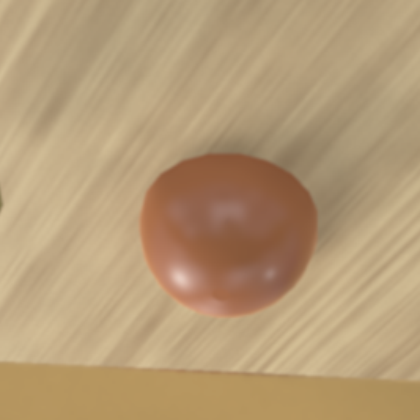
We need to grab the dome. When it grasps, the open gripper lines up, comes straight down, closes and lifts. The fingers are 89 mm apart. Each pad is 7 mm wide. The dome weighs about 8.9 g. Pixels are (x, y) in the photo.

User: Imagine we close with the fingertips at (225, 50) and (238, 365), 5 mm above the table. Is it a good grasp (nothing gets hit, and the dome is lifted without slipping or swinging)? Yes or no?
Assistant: Yes
